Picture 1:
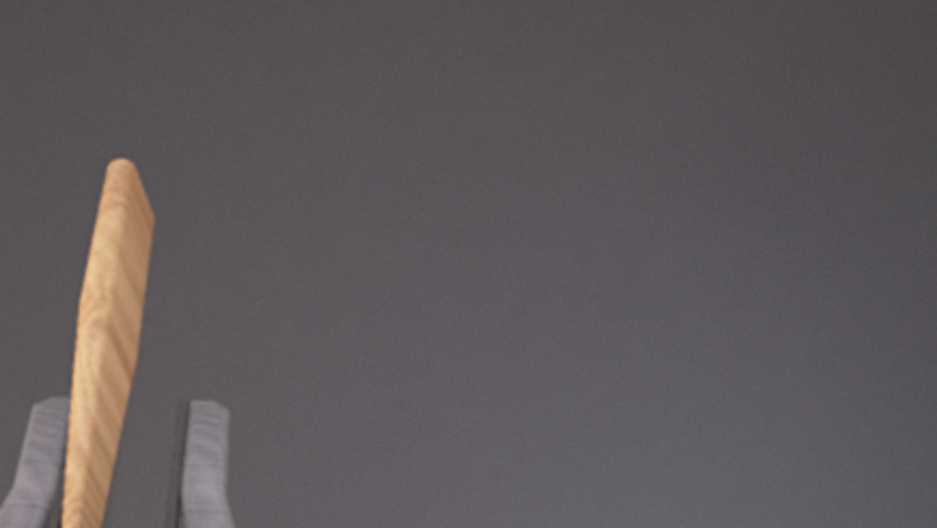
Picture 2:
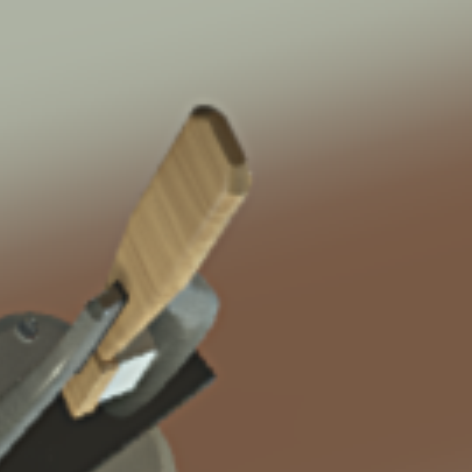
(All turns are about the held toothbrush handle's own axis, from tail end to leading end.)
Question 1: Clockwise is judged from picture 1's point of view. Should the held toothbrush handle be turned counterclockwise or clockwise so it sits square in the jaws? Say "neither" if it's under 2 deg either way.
Clockwise

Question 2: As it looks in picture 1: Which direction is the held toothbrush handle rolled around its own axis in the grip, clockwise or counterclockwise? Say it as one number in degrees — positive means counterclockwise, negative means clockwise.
15
